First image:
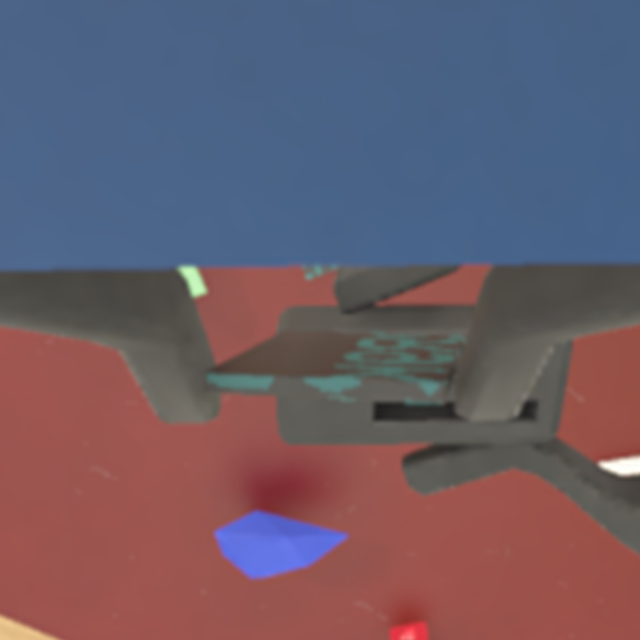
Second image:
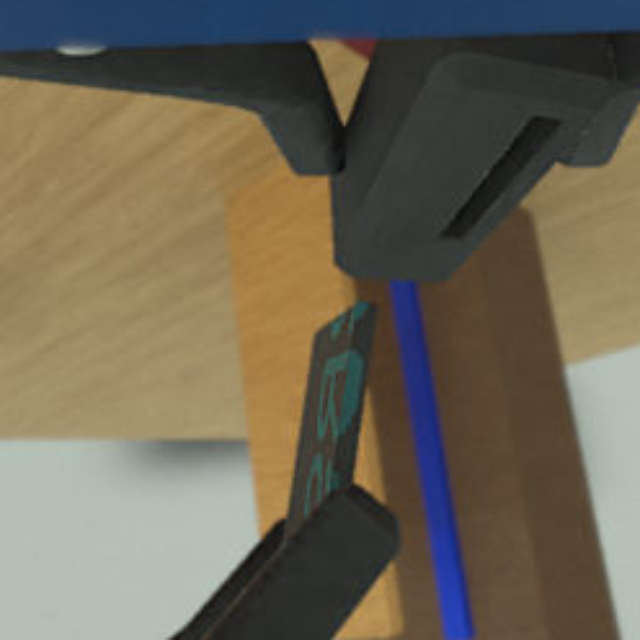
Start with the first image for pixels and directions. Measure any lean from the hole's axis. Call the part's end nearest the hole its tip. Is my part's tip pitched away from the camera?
Yes.

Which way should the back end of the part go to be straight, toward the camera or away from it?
Away from the camera, by 12°.

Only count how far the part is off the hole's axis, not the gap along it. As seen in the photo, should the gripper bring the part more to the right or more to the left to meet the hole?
It should bring it more to the right.

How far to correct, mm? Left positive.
-9.1 mm

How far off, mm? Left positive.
9.1 mm

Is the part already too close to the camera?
Yes

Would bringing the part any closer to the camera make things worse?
Yes

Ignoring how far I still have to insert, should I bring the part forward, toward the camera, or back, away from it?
I should bring it back.

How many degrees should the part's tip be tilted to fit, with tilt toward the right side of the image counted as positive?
-8°
